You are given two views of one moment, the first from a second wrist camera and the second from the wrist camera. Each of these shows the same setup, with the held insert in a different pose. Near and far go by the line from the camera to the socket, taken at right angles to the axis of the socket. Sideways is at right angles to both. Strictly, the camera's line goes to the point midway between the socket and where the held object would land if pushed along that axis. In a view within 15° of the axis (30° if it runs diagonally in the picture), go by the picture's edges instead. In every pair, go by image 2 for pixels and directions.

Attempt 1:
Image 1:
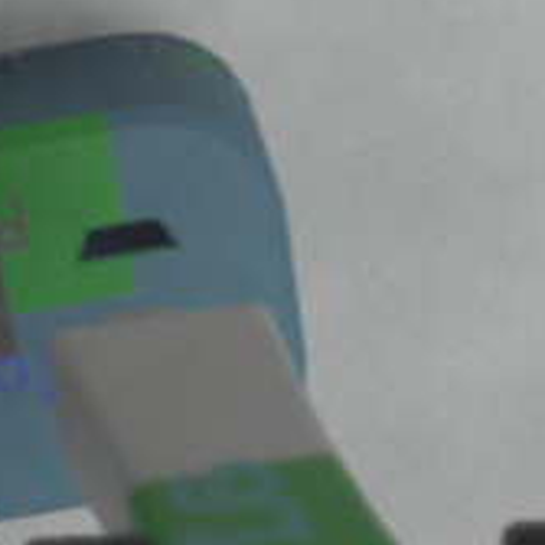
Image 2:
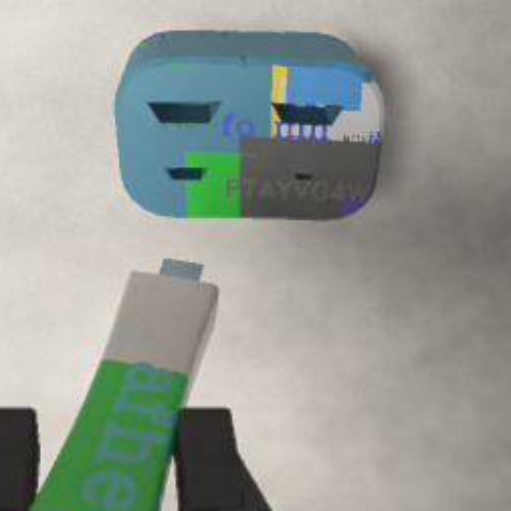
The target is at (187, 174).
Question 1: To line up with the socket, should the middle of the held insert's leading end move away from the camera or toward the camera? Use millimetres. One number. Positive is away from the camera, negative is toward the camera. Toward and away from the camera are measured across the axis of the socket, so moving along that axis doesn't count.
-4.7
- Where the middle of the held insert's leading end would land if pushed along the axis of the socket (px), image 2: (188, 194)

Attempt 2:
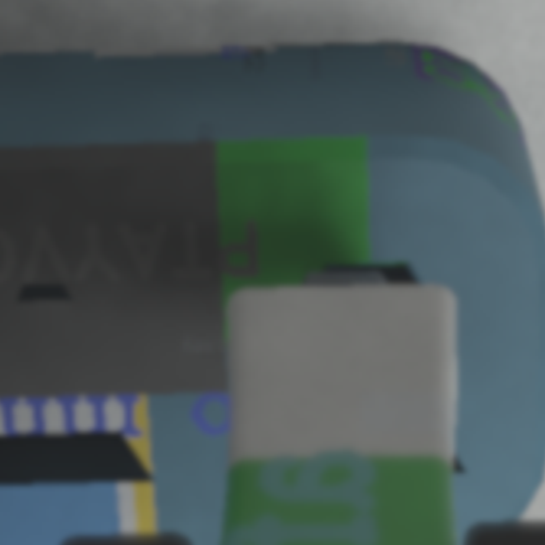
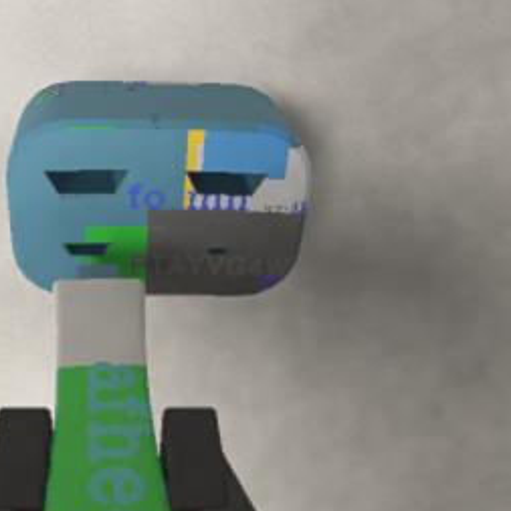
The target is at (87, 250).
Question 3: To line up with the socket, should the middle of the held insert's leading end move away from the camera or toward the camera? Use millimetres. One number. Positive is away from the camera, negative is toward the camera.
-1.7
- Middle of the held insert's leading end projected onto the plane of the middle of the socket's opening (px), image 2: (97, 258)

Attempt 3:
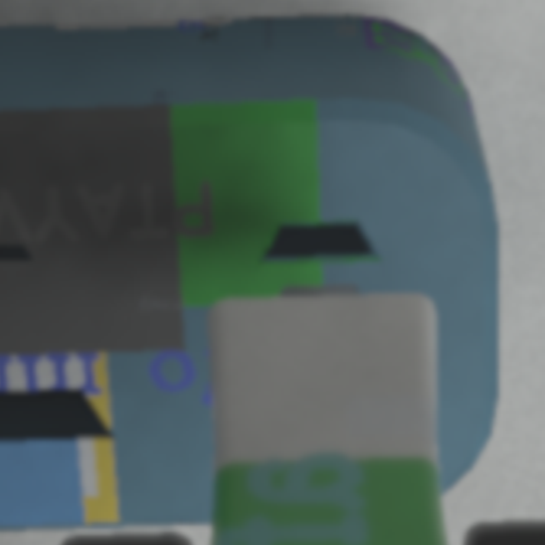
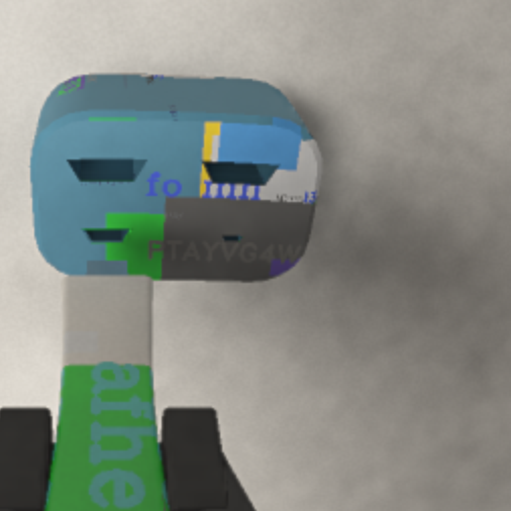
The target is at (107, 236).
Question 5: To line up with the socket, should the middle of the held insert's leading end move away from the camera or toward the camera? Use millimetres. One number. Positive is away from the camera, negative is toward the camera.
0.0
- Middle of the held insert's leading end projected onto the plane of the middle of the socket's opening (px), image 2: (107, 236)

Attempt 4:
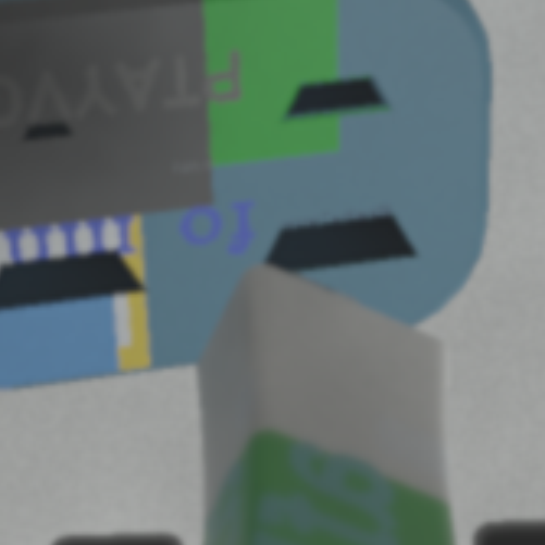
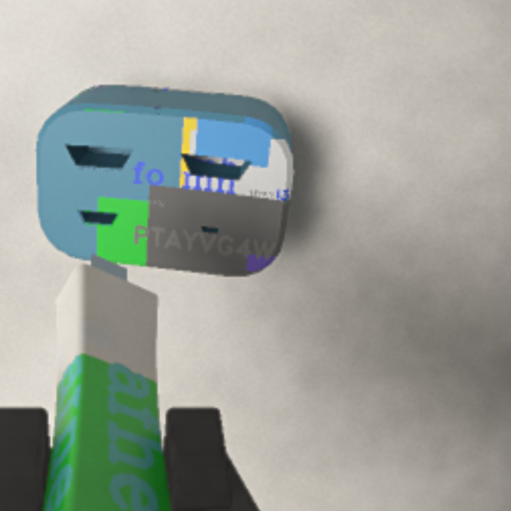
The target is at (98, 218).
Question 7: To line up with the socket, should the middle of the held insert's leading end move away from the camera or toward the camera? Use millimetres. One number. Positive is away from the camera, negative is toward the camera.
5.5
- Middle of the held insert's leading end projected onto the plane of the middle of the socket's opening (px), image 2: (134, 212)

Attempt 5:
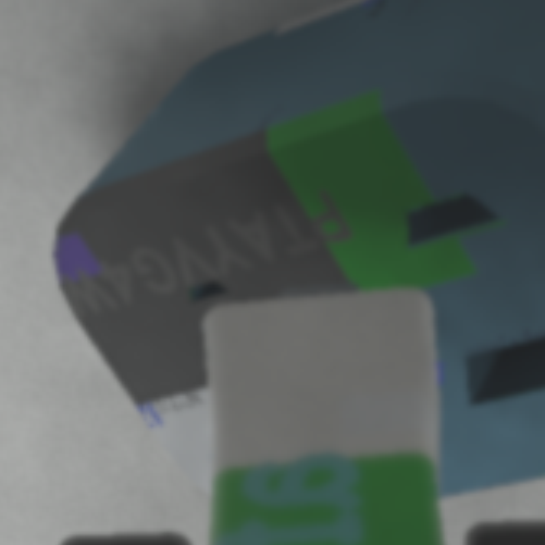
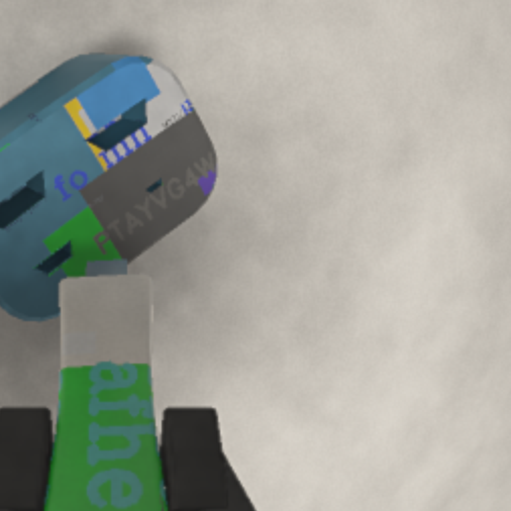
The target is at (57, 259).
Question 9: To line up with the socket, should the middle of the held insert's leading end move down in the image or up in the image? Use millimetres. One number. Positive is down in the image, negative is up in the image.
1.3
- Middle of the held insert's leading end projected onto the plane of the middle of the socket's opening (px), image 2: (84, 249)
